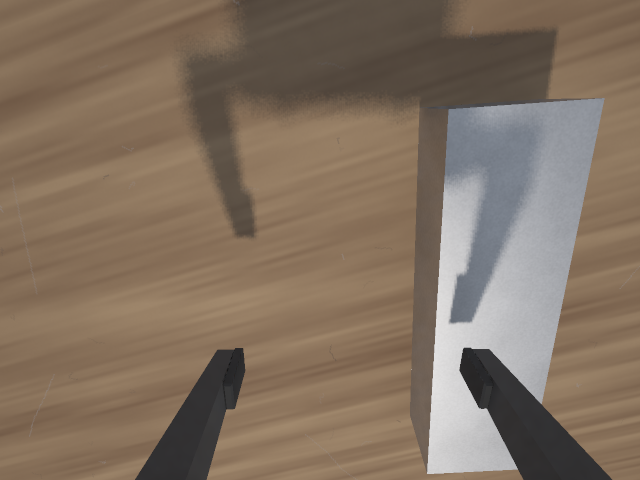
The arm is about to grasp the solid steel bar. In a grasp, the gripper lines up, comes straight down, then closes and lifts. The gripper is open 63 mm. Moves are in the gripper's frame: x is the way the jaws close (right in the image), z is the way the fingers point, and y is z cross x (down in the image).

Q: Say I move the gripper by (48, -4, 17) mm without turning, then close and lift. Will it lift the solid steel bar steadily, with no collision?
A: Yes.
